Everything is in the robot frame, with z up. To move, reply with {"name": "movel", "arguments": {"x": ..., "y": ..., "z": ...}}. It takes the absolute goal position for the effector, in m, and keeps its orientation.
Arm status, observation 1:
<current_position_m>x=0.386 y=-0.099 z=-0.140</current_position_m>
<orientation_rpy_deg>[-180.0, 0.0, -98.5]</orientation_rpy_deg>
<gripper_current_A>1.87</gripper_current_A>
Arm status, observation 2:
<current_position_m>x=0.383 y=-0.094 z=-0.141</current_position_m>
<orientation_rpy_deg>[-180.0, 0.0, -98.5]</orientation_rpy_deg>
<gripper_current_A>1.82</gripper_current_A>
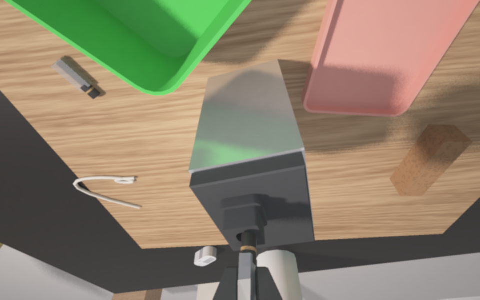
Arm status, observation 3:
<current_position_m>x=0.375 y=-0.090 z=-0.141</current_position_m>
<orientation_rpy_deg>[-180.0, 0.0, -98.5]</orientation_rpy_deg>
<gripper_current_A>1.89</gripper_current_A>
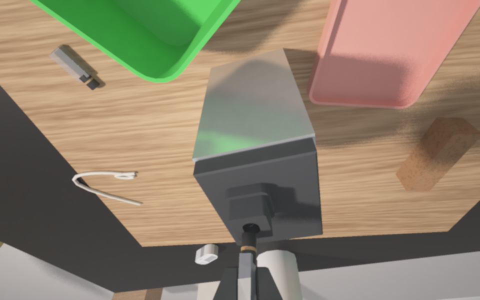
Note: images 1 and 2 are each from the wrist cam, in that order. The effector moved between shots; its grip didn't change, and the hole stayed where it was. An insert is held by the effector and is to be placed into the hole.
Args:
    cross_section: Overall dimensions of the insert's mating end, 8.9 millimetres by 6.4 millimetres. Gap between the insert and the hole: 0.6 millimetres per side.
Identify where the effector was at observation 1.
x=0.386 y=-0.099 z=-0.140
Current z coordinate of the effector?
-0.141
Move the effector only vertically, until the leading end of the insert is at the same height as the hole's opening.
{"name": "movel", "arguments": {"x": 0.375, "y": -0.090, "z": -0.142}}
